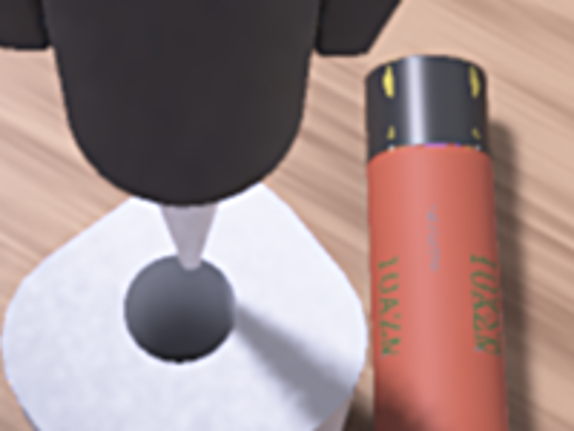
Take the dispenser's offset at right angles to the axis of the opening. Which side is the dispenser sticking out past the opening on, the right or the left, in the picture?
right
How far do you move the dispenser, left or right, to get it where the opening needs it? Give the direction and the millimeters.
1 mm left
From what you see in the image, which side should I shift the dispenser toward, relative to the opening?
The left
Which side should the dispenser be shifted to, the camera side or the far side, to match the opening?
The camera side, 4 mm.
